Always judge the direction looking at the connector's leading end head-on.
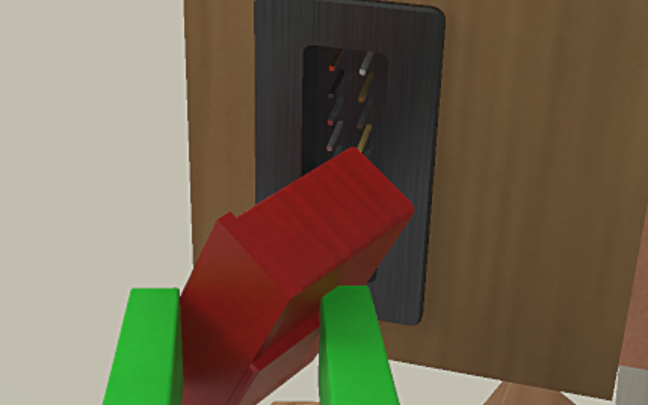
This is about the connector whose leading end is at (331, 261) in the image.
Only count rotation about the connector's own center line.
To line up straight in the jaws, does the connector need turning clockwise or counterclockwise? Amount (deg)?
clockwise, 25 deg

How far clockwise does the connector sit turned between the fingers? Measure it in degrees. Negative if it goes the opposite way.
-25
